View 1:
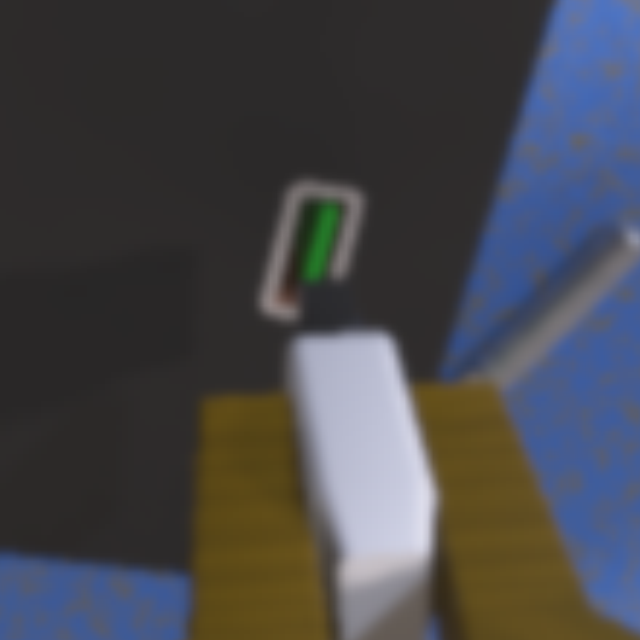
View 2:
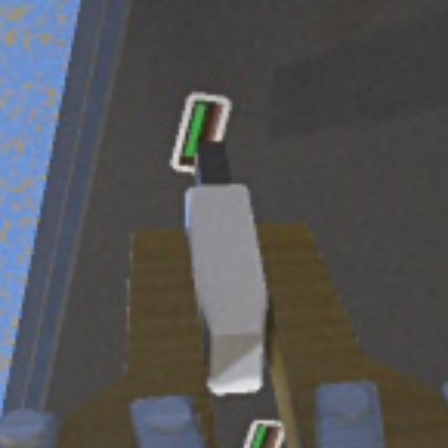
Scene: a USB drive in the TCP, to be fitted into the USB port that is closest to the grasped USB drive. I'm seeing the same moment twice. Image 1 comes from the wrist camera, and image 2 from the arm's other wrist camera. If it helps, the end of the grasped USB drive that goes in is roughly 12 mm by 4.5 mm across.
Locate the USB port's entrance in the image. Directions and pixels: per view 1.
[311, 253]
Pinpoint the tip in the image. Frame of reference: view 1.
[323, 336]
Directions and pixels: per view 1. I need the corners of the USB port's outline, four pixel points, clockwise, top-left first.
[301, 192], [351, 200], [321, 311], [272, 304]
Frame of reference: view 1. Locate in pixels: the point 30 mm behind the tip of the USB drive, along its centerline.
[367, 532]
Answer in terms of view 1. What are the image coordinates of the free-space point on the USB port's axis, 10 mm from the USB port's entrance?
[321, 310]
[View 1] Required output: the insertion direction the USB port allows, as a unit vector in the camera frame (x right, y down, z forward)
[-0.13, -0.53, 0.84]
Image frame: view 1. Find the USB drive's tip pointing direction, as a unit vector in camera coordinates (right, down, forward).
[-0.15, -0.47, 0.87]
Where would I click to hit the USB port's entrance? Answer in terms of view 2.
[200, 134]
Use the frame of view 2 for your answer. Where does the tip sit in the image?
[209, 173]
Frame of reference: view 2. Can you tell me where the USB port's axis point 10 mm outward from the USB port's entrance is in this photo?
[206, 167]
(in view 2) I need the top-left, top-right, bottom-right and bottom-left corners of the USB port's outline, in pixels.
[194, 98], [224, 103], [206, 168], [177, 164]
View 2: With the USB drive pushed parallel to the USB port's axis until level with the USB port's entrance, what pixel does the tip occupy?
[201, 130]
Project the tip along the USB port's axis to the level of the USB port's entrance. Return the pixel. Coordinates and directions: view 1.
[310, 260]
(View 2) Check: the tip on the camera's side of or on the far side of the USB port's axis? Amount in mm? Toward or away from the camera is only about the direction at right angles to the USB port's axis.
Camera's side, 1 mm
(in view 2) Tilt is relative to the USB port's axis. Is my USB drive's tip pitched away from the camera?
No.
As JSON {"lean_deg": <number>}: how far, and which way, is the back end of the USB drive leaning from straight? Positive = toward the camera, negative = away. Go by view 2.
{"lean_deg": -3.6}
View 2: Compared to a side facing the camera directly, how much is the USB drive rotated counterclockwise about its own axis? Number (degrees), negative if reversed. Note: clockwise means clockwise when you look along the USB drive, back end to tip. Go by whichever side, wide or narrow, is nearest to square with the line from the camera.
-6.6
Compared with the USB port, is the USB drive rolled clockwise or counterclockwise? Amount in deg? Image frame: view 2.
Counterclockwise, 13.5 deg
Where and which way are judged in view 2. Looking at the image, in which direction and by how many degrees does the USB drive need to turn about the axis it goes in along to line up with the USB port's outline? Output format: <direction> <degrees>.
clockwise 13.5
